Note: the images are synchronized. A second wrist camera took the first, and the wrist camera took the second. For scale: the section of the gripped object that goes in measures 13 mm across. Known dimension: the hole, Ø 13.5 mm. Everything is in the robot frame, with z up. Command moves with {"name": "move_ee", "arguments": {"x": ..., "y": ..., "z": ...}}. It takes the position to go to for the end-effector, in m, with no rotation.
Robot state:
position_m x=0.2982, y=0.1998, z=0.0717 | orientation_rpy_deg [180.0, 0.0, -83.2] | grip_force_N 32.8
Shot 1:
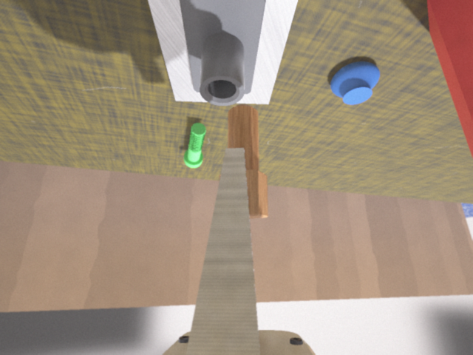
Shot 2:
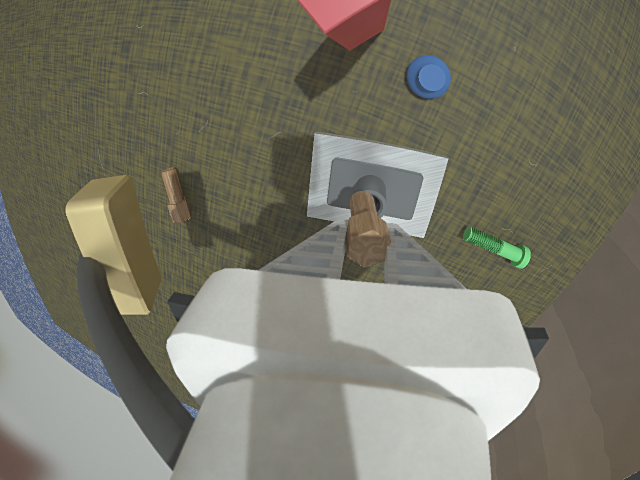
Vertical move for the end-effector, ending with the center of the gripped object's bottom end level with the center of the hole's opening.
{"name": "move_ee", "arguments": {"x": 0.2982, "y": 0.1998, "z": 0.0584}}
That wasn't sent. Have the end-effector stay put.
{"name": "move_ee", "arguments": {"x": 0.2982, "y": 0.1998, "z": 0.0717}}
